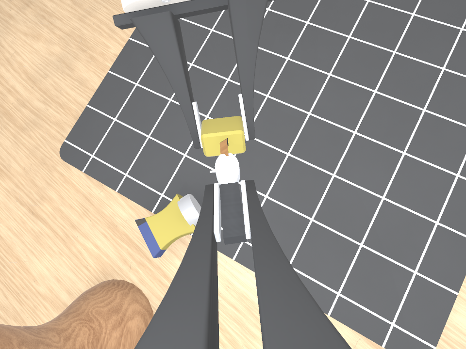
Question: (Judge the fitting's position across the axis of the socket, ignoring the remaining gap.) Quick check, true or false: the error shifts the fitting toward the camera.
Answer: True
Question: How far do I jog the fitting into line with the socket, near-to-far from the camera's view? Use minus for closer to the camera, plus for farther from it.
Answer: +1 mm
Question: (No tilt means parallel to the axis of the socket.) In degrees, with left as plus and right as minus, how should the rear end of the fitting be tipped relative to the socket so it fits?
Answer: +2.5°
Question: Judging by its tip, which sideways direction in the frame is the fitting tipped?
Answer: Left
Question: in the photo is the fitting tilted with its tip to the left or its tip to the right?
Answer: left
